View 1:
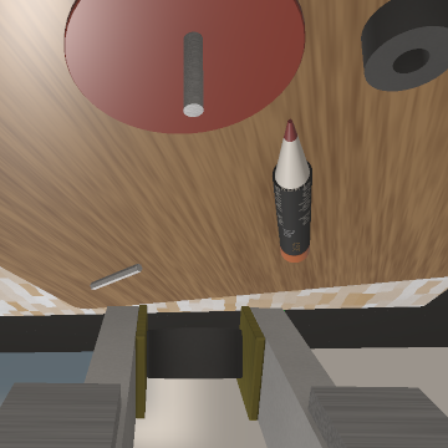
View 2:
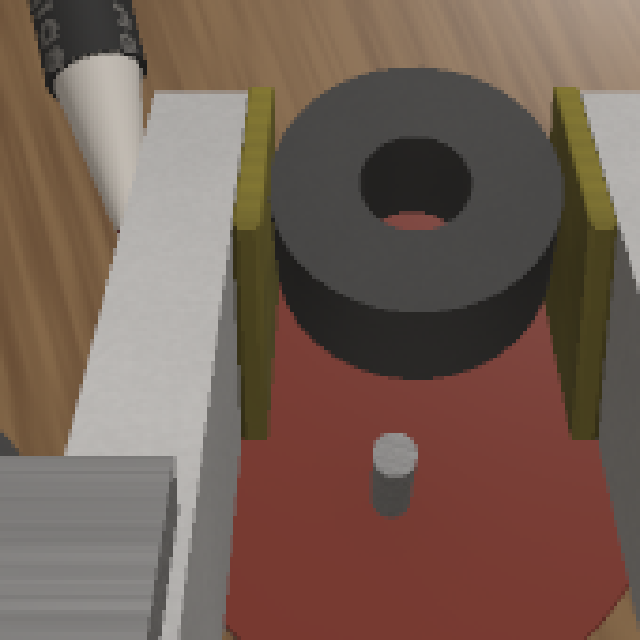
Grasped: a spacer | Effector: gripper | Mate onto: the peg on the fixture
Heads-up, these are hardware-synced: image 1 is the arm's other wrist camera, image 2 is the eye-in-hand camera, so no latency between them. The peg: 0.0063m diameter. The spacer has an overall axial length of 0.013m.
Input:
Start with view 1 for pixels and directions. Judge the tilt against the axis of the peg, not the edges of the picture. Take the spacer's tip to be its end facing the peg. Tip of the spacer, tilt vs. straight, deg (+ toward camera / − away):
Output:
9°
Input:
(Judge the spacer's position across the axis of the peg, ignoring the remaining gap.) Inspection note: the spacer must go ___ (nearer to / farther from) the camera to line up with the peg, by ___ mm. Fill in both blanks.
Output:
Nearer to, 2.0 mm
